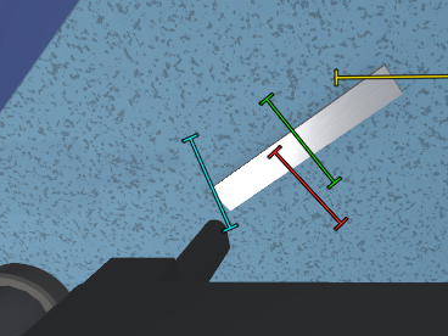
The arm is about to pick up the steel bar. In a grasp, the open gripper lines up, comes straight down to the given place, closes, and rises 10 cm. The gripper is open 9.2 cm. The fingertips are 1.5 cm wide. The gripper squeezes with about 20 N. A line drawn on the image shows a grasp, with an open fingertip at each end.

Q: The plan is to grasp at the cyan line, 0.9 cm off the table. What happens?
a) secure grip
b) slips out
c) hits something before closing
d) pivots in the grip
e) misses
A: b
